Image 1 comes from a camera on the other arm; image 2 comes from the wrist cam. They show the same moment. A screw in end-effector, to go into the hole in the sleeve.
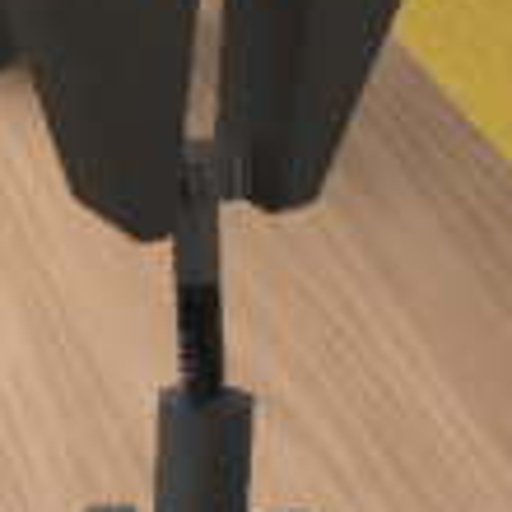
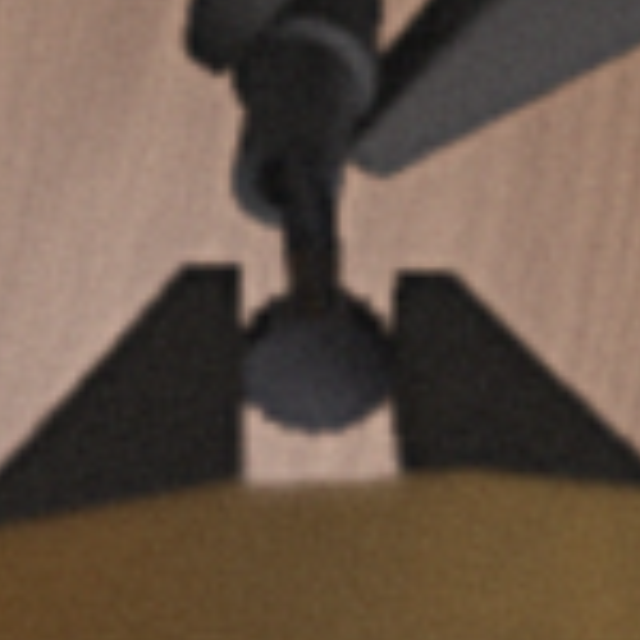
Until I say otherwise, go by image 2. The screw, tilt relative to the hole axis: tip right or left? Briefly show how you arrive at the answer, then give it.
Tip at (309, 174)
20 mm back along its center line: (317, 371)
If it were straight, that would be at (281, 368)
The difference has a component of 36.0 px right
At about 16.18 px/mm, that's 36.0 / 16.18 = 2.2 mm
Its rear end leans asin(2.2 / 20) = 6° that way, so its tip points left
Answer: Left

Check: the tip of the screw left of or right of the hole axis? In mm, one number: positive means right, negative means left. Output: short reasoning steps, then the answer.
Tip at (309, 174), hole at (286, 185)
Gap along the axis ≈ 0.8 mm
Pushed straight in, it lands at (310, 168)
Its miss has a component of 21.3 px right
Scale that way ≈ 14.2 px/mm
Offset = 21.3 / 14.2 = 1.5 mm
Answer: 1.5

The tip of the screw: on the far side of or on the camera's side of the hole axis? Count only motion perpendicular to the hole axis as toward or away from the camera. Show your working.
Image 2: tip at (309, 174), hole at (286, 185)
Image 1: tip at (202, 396), hole at (206, 397)
Let g be the gap along the axis, d the offset away from image 2's camera, and s the offset to the right in image 2
s ≈ 1.5 mm
In image 2 it looks -1.0 mm out along the axis: 0.61 g + 0.79 d - 0.01 s = -1.0
In image 1 it looks 0.0 mm out along the axis: 0.95 g + 0.26 d - 0.16 s = 0.0
Solving: g = 0.8 mm, d = -1.8 mm
Answer: Camera's side
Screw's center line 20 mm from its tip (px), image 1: (192, 158)
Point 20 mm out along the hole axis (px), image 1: (219, 160)
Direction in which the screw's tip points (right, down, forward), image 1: [0.05, 0.96, 0.26]
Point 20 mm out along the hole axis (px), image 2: (255, 377)
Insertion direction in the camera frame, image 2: [0.13, -0.48, 0.87]
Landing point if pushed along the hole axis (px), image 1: (202, 405)
